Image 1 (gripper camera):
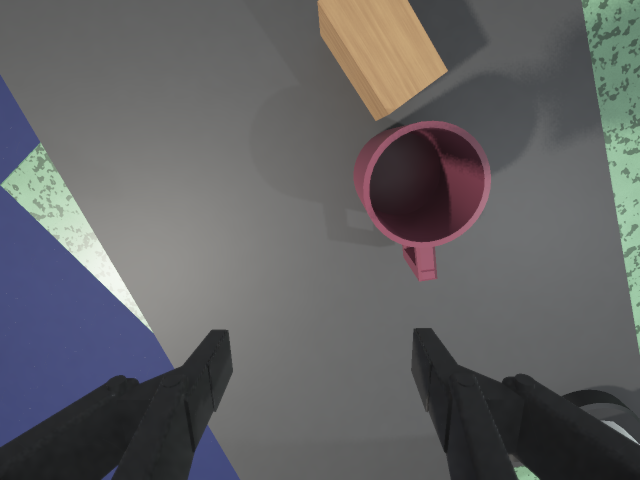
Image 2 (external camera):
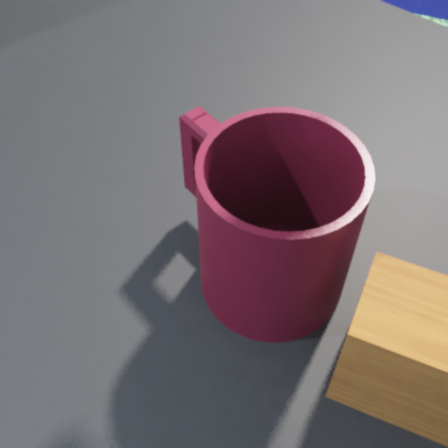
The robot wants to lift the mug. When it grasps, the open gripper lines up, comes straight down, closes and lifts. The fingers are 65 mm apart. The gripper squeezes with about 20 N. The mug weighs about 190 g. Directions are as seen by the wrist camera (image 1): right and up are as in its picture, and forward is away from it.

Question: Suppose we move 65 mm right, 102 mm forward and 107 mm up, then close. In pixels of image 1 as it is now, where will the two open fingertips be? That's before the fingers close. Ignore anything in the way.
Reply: (369, 139) and (468, 136)

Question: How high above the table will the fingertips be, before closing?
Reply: 43 mm

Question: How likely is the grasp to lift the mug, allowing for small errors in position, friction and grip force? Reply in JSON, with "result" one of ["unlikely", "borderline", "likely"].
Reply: {"result": "unlikely"}

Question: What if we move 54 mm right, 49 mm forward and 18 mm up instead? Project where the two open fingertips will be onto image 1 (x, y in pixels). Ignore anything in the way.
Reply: (362, 283) and (492, 281)

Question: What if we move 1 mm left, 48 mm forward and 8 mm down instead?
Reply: (255, 334) and (384, 333)

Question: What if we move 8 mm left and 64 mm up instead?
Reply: (208, 173) and (389, 169)
